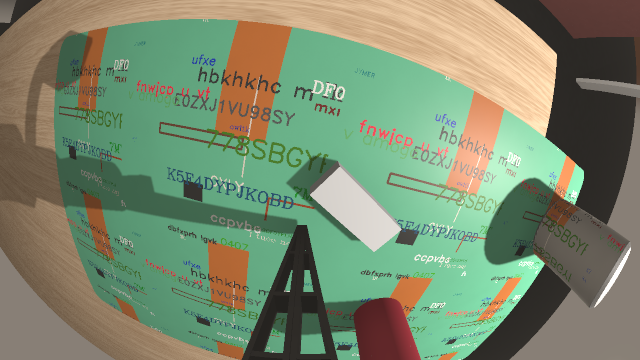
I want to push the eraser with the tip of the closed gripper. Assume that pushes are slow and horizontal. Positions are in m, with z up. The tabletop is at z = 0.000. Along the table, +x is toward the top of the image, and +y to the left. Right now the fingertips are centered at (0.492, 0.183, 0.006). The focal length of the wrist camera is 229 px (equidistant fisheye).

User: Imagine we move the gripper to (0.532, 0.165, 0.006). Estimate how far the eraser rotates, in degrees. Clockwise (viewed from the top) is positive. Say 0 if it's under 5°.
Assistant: 30

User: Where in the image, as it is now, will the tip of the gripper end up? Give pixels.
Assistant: (331, 175)

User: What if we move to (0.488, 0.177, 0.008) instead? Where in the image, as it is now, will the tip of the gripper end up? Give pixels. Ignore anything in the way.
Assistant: (312, 239)

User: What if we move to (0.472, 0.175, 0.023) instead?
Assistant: (315, 272)

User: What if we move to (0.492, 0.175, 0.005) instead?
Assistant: (314, 232)
